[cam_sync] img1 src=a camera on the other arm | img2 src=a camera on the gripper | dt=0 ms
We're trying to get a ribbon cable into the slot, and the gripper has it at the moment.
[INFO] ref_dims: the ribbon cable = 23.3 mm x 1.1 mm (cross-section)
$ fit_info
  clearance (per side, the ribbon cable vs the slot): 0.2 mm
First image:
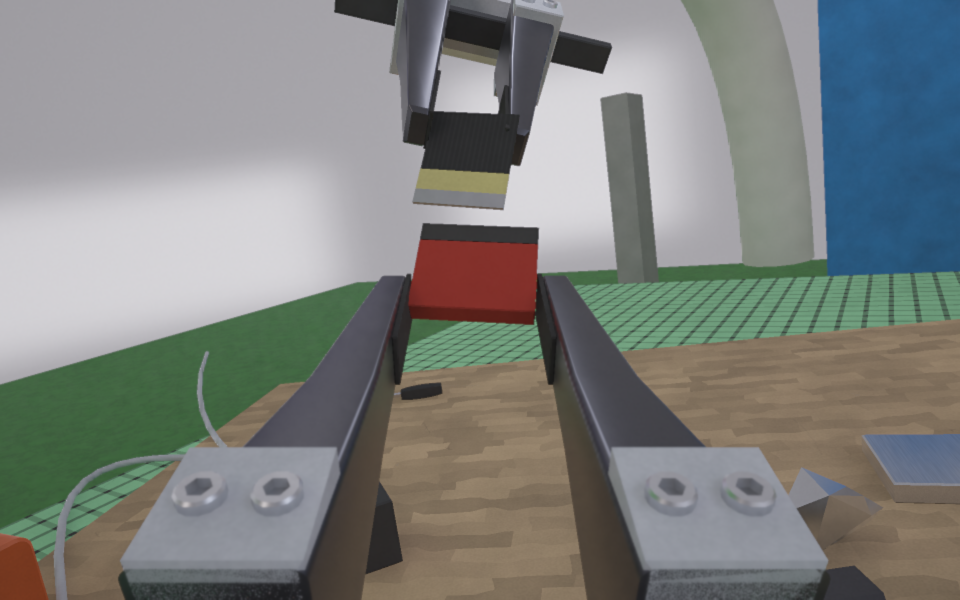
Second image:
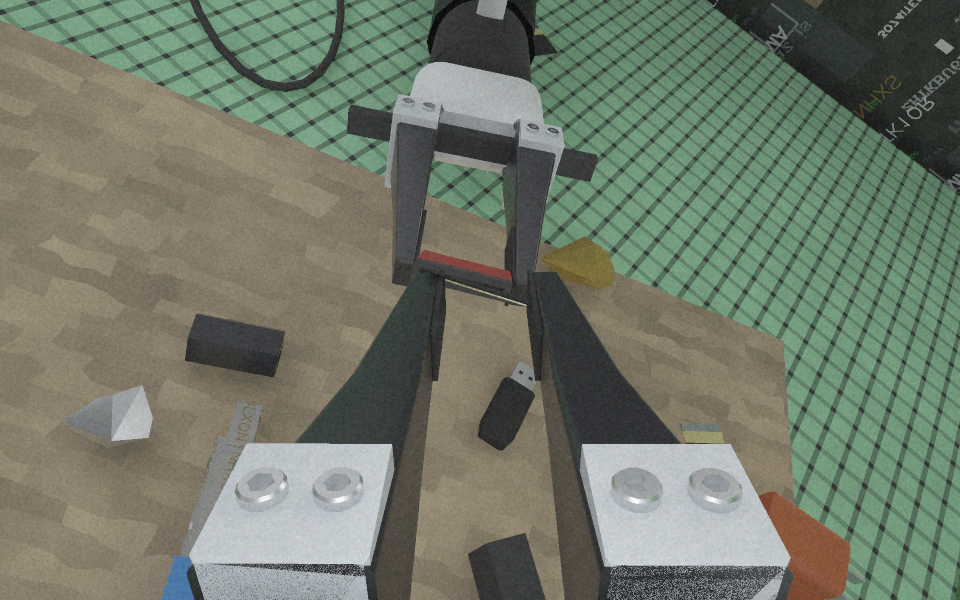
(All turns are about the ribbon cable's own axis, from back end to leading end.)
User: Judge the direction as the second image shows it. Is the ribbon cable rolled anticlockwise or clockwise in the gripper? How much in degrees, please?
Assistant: 18 degrees clockwise

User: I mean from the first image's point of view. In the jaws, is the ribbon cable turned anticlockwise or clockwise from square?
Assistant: Anticlockwise
